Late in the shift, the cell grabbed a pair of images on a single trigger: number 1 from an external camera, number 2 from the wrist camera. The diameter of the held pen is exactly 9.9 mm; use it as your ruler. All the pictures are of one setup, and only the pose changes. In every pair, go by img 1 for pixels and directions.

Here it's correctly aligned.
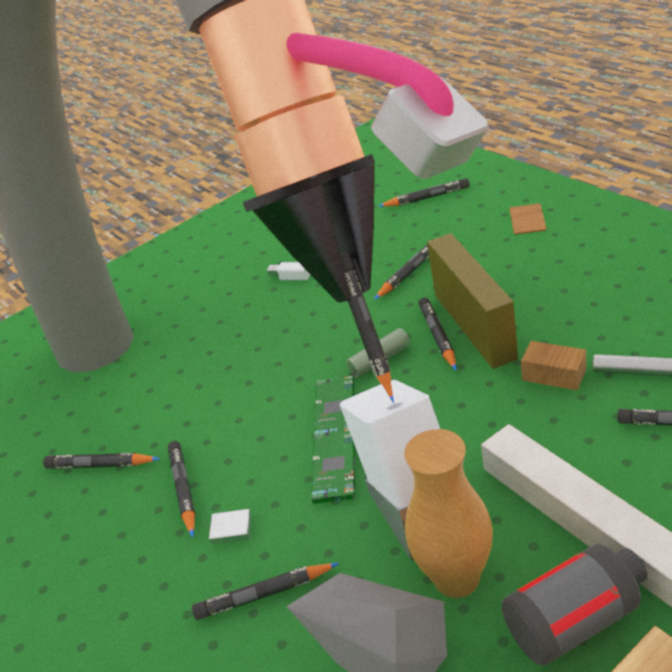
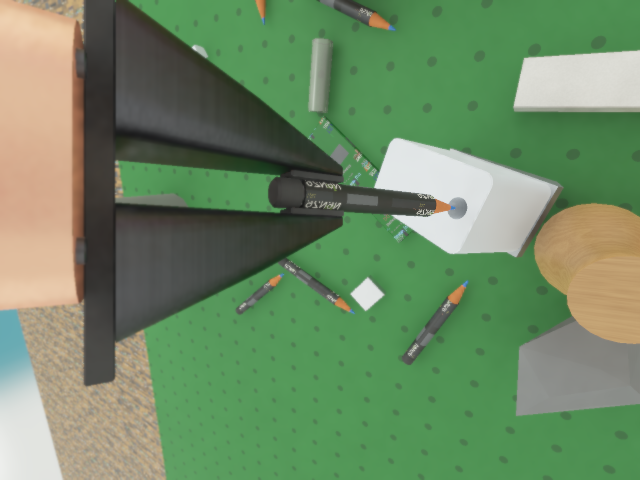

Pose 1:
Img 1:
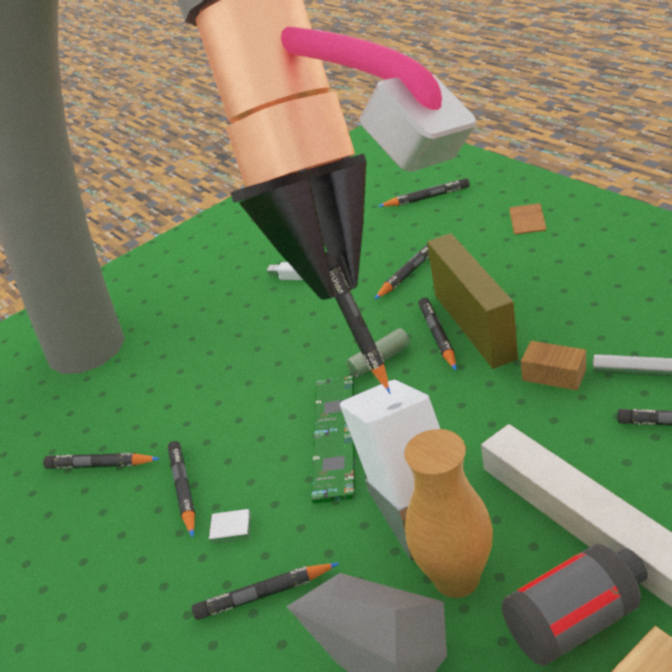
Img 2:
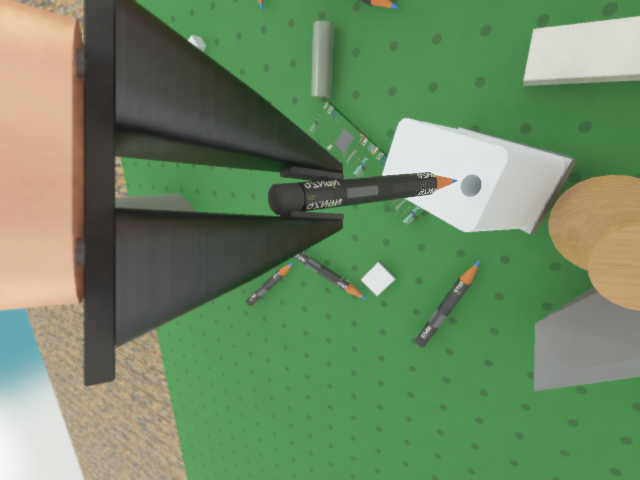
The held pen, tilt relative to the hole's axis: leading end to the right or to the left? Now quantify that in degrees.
5 degrees right
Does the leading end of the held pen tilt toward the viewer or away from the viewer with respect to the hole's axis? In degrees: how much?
4 degrees away
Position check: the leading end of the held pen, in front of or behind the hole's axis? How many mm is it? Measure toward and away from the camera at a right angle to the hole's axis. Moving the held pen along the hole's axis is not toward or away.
3.7 mm behind
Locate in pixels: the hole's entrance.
(394, 406)
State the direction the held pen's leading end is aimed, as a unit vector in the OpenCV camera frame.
[0.43, 0.87, 0.23]
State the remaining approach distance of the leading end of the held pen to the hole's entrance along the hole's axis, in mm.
6.6 mm

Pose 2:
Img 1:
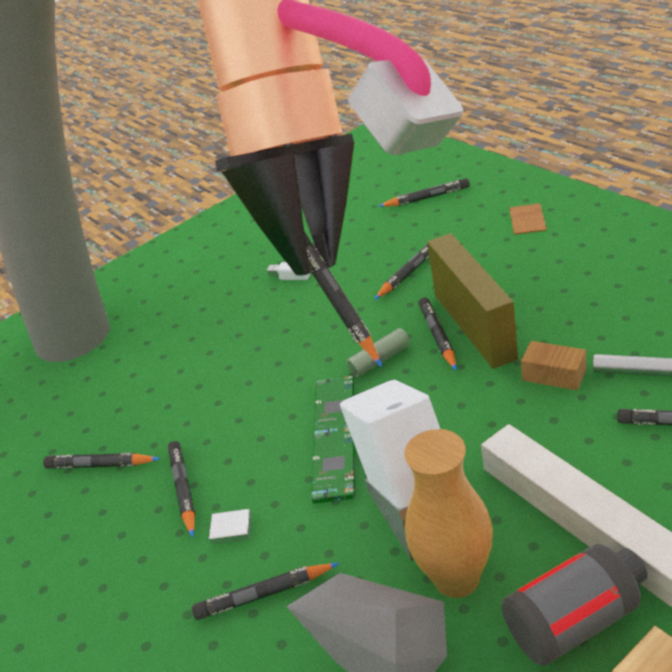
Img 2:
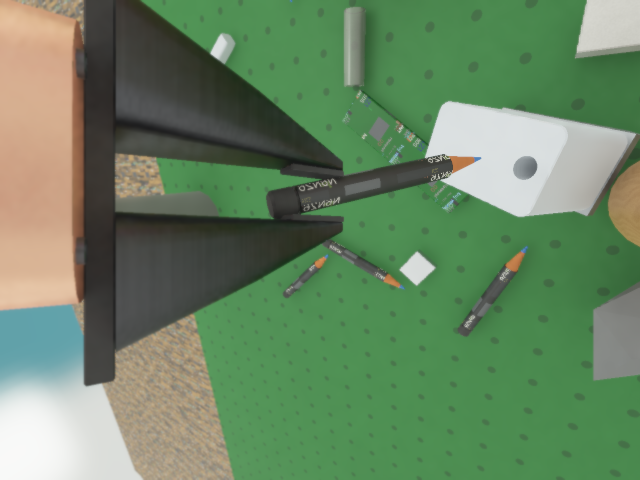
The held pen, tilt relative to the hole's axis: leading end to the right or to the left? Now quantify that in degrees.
12 degrees right
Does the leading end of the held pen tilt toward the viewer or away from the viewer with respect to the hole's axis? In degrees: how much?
0 degrees
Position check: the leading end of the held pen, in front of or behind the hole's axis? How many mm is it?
6.4 mm behind
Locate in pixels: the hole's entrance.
(394, 406)
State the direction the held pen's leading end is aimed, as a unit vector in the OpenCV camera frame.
[0.54, 0.83, 0.17]
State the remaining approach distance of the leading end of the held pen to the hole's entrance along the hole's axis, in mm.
24.2 mm
